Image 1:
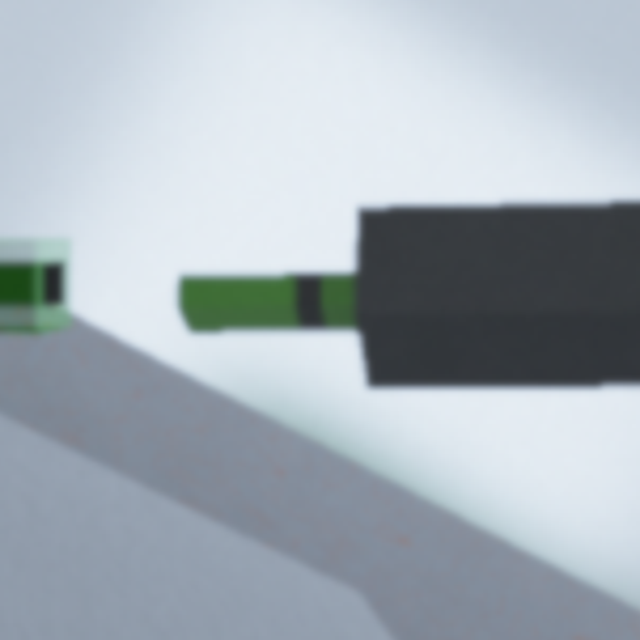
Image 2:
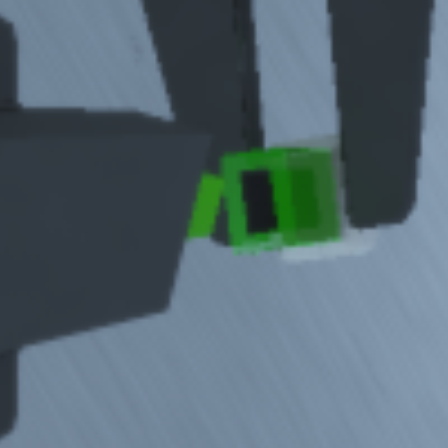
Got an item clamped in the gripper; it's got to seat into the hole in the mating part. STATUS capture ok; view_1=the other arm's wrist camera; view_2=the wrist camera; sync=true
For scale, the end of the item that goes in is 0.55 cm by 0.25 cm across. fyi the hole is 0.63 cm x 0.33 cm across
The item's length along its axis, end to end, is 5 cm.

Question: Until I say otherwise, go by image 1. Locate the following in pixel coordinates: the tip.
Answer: (182, 304)
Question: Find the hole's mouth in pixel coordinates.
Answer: (54, 283)
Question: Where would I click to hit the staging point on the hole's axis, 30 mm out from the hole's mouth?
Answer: (463, 279)
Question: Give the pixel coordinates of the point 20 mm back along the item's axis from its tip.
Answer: (458, 301)
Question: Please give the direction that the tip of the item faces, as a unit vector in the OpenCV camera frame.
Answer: [-0.96, 0.02, 0.29]
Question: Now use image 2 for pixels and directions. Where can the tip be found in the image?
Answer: (206, 203)
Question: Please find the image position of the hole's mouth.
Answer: (258, 200)
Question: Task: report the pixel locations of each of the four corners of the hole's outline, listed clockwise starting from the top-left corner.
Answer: (239, 171), (270, 166), (278, 230), (247, 234)
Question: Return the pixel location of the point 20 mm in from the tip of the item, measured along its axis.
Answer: (115, 214)
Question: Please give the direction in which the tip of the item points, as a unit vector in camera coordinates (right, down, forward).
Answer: [0.47, 0.00, 0.88]
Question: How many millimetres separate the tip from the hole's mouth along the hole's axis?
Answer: 9.6 mm
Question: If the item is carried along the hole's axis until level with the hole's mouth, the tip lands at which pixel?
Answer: (244, 201)
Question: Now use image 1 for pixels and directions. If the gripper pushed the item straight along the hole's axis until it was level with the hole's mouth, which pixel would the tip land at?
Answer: (54, 304)
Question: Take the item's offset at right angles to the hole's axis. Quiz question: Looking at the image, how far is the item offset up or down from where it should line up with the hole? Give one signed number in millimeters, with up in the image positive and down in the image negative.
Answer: -1.6 mm
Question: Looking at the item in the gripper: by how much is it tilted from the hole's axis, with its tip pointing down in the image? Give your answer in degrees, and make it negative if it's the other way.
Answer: 0
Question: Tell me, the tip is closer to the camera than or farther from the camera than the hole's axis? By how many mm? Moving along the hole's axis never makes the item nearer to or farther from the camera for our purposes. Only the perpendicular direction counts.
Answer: 0.1 mm closer
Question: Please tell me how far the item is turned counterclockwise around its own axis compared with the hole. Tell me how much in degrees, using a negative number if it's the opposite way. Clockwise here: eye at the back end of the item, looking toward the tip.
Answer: -24
